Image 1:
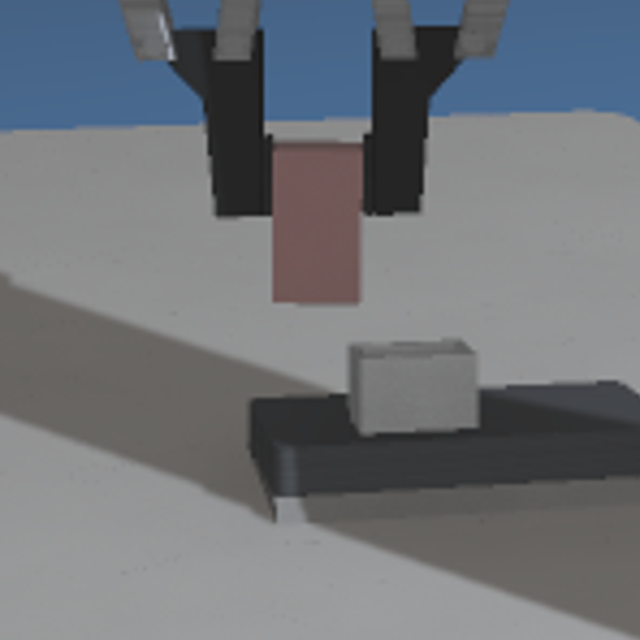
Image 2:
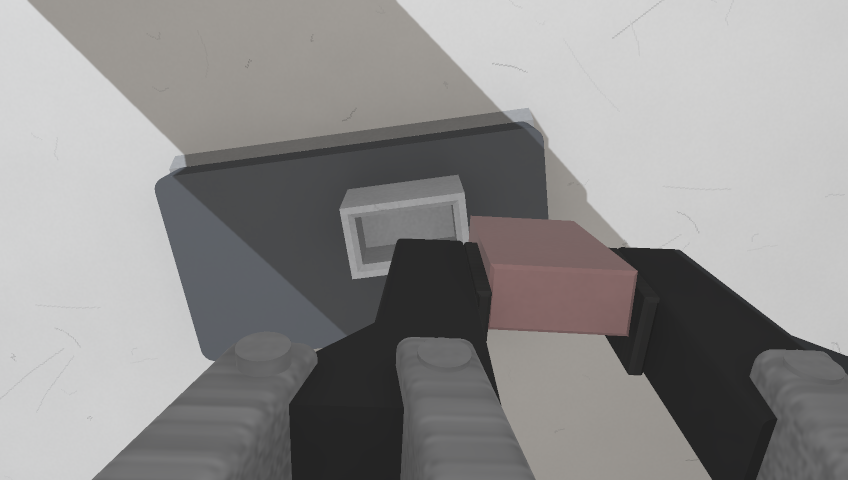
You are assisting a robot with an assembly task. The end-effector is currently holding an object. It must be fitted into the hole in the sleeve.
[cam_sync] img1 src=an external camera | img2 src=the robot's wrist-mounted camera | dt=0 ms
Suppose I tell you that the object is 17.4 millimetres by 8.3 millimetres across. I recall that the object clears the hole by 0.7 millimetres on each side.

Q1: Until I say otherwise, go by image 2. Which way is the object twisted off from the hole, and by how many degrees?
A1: Clockwise, 10.4°
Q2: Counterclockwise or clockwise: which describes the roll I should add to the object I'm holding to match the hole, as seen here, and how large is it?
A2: Counterclockwise, 10.4°.
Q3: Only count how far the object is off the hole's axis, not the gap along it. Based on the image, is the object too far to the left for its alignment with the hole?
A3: No
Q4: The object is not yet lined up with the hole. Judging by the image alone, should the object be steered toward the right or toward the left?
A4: Toward the left
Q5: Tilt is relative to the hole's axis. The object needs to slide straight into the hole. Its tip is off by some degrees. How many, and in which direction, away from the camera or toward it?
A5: 5.8 degrees, away from the camera.
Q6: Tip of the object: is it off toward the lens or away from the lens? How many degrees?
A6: Away from the lens, 5.8°
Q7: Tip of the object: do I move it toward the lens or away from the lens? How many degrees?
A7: Toward the lens, 5.8°
